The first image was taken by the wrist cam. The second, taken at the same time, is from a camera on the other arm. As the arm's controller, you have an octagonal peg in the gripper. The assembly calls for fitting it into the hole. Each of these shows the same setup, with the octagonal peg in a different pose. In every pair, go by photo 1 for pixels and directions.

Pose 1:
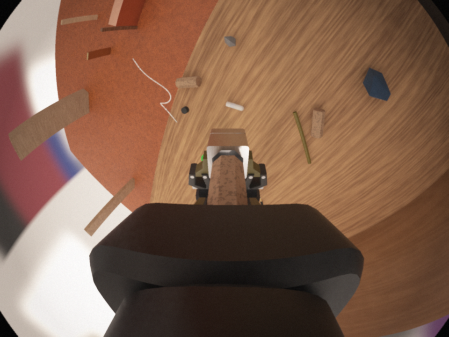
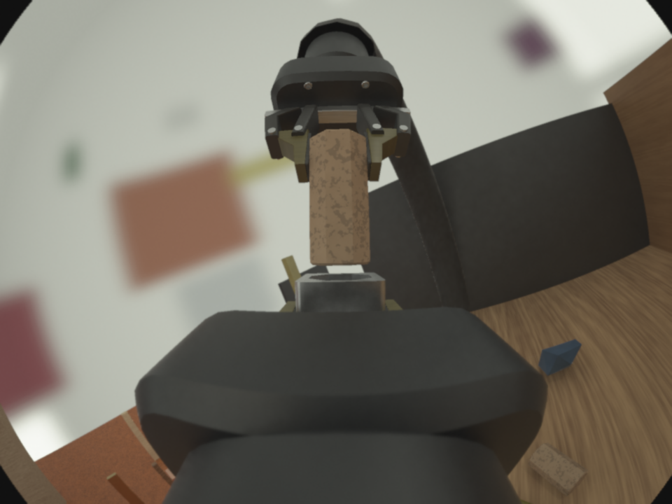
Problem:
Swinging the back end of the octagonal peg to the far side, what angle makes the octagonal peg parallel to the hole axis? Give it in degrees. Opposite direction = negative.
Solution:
0

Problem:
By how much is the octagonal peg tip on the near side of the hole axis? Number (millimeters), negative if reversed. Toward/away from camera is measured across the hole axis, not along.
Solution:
0.0
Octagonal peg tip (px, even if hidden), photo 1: [227, 167]
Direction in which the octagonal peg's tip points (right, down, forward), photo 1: [0.01, -0.60, 0.80]

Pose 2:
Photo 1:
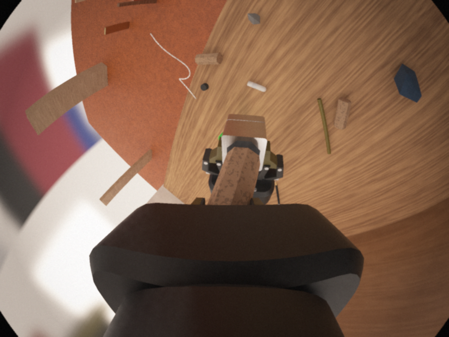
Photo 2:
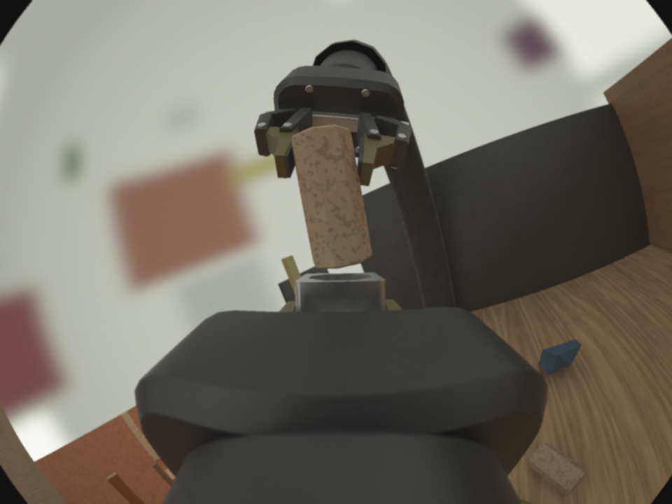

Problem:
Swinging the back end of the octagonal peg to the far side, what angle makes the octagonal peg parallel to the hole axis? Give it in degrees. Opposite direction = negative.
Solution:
-10

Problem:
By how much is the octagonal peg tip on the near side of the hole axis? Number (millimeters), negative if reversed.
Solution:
2.6
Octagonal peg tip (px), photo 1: [244, 157]
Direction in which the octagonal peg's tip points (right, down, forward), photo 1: [0.29, -0.80, 0.53]

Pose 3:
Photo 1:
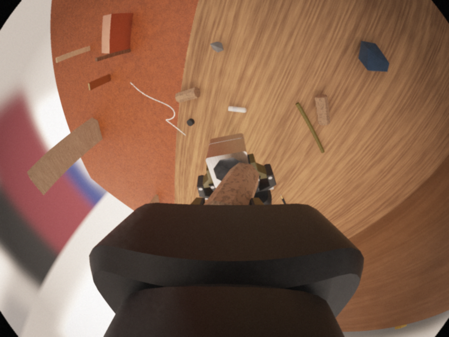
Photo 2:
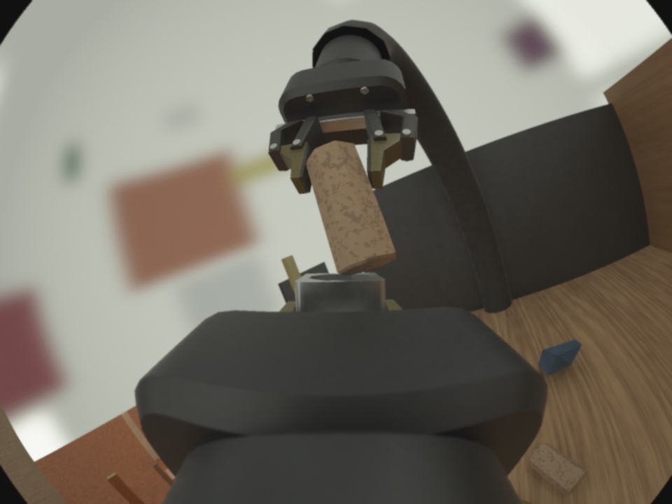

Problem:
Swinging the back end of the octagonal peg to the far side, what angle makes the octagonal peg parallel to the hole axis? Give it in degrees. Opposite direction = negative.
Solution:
12

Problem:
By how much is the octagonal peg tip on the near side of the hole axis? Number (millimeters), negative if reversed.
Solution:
-3.3
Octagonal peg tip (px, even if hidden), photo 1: [244, 176]
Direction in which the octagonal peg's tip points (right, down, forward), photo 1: [0.32, -0.41, 0.85]
